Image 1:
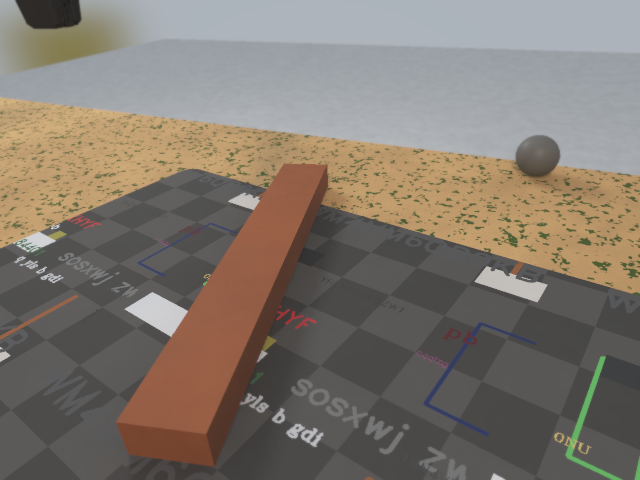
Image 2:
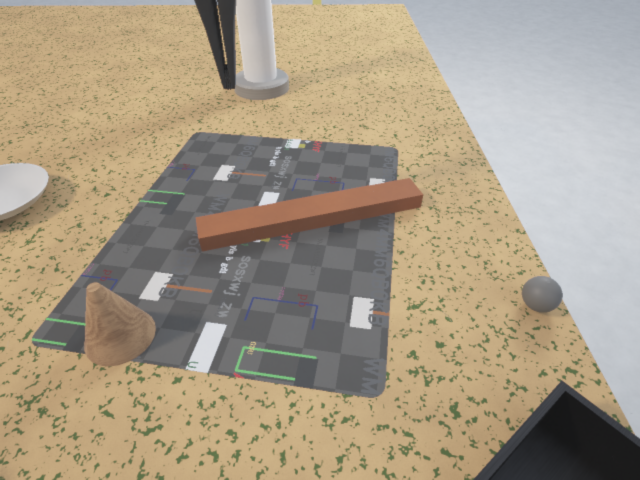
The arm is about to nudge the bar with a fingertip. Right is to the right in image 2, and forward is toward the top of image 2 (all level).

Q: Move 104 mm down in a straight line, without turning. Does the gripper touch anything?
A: No.
